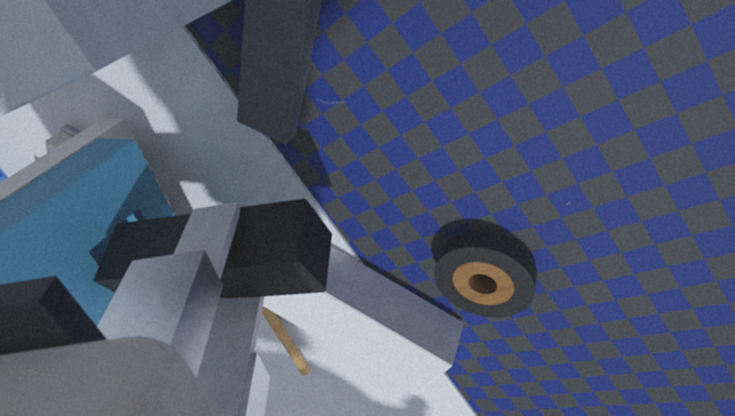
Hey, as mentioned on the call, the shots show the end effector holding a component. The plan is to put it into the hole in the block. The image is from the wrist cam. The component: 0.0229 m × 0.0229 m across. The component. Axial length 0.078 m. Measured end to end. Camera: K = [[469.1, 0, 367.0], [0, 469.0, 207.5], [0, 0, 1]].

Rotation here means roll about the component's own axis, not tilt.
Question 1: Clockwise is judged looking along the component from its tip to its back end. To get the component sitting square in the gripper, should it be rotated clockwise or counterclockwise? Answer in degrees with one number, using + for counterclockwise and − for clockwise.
19.6
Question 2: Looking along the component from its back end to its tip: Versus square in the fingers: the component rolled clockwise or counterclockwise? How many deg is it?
counterclockwise, 19.6°
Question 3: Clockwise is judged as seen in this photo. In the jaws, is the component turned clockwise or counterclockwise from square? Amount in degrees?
counterclockwise, 19.6°
